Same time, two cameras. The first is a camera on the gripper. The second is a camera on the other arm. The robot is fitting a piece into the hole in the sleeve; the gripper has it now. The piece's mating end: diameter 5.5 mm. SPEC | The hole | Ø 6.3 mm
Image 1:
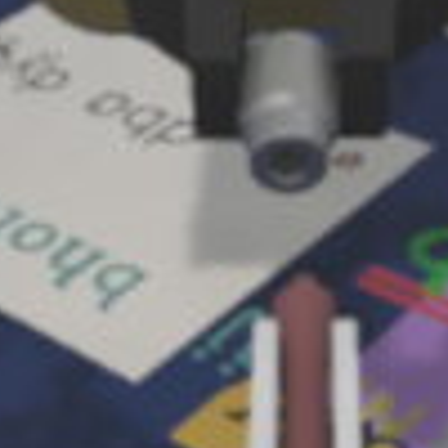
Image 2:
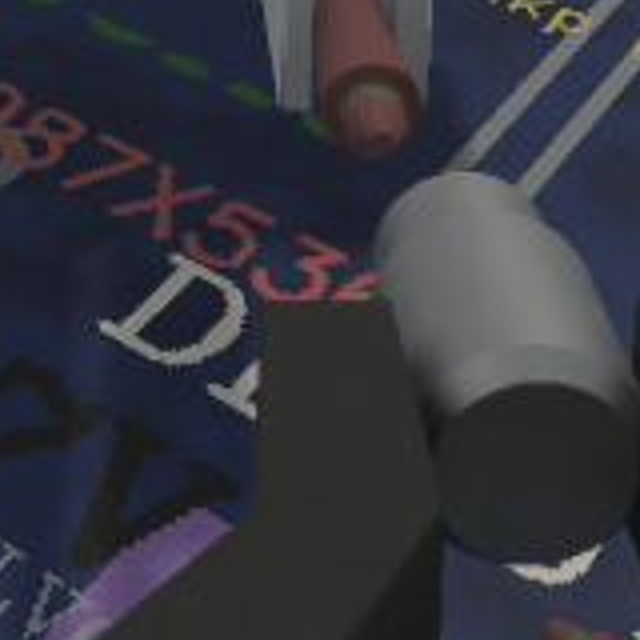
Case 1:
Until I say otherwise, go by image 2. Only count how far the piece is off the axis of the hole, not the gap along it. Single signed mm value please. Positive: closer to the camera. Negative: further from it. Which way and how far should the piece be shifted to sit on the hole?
2.8
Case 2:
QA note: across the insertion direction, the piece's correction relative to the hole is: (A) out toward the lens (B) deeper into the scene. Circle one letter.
A
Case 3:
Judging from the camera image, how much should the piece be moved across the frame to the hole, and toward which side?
3.4 mm toward the right
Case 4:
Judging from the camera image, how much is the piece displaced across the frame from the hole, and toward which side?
3.4 mm toward the left
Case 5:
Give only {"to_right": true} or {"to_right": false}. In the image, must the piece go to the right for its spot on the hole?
{"to_right": true}
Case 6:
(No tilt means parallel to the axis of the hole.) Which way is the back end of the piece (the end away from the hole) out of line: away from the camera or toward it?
Toward it
